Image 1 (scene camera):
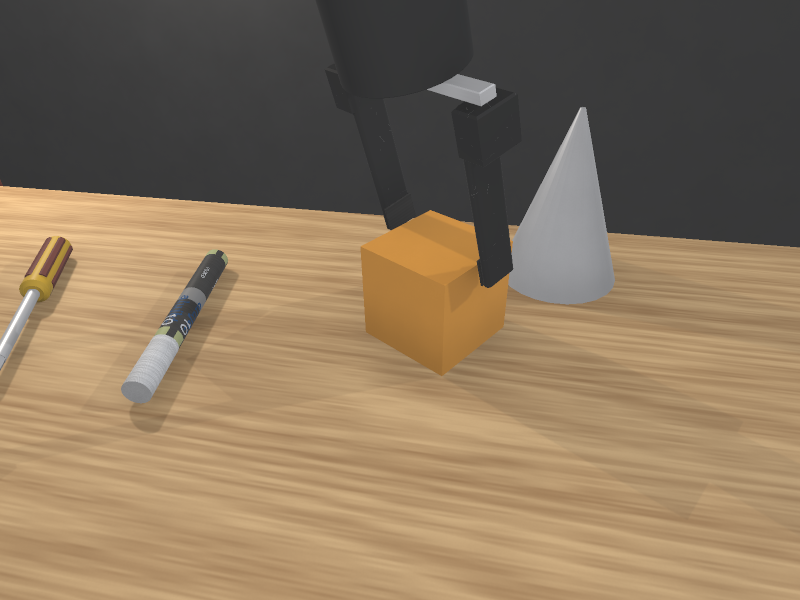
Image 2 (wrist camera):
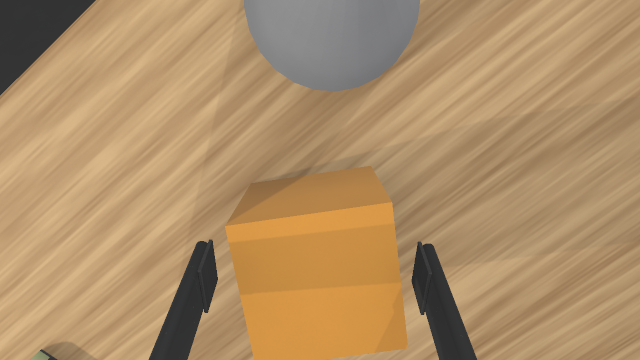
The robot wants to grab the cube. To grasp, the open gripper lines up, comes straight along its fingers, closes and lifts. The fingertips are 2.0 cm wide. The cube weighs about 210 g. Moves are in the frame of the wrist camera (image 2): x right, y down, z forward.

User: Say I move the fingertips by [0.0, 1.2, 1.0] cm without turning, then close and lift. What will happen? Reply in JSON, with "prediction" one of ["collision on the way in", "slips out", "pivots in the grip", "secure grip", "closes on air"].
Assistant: {"prediction": "secure grip"}

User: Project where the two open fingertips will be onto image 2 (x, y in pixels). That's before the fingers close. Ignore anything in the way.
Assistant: [221, 283] and [409, 284]

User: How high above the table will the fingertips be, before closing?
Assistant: 4.8 cm

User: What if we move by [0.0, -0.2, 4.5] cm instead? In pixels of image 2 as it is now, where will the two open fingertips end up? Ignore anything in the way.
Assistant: [238, 239] and [393, 240]

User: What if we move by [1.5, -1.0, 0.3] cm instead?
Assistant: [255, 233] and [450, 235]

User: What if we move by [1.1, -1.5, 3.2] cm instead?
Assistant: [256, 215] and [422, 217]

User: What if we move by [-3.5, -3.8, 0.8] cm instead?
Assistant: [134, 163] and [324, 166]
